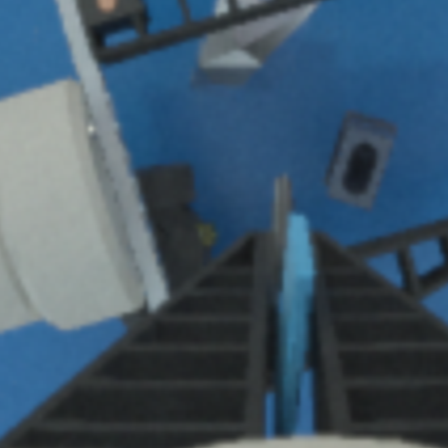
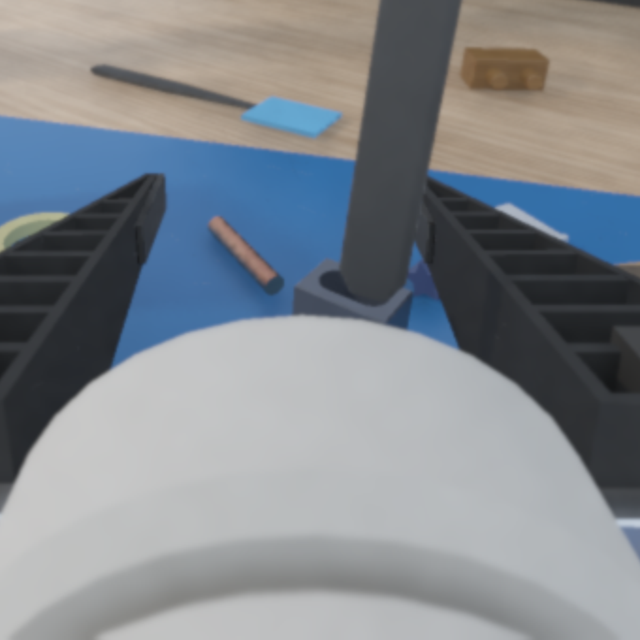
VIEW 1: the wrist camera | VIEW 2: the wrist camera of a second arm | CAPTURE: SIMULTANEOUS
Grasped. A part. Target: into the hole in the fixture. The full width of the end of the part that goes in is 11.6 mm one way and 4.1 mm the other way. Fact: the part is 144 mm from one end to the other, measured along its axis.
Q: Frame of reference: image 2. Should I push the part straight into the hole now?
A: Not yet. Tilt the part's back end 2.1° left and 4.9° to the near side, pivoting on its leading end. Twist it 11.6° clockwise, as seen from its back end. Shift the part 2.9 mm left and 21.7 mm to the far side. Then guide it straight in.
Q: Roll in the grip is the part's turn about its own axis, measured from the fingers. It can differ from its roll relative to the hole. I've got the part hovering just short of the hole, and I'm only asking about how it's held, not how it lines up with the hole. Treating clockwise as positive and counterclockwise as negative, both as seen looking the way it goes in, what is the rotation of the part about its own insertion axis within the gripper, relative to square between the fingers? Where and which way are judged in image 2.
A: 5.8°
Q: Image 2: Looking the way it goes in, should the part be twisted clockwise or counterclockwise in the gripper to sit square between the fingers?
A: It should be twisted counterclockwise in the gripper.
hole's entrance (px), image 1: (360, 169)
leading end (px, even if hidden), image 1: (281, 193)
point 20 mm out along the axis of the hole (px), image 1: (360, 178)
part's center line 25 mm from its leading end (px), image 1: (282, 211)
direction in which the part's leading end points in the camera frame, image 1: [0.03, -0.23, 0.97]
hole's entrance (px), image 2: (353, 287)
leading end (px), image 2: (368, 294)
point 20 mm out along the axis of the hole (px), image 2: (363, 203)
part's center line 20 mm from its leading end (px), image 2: (387, 188)
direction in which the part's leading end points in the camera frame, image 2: [-0.08, 0.91, 0.40]
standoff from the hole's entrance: 14.4 mm
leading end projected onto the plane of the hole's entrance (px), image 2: (360, 358)
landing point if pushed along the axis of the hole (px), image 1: (285, 186)
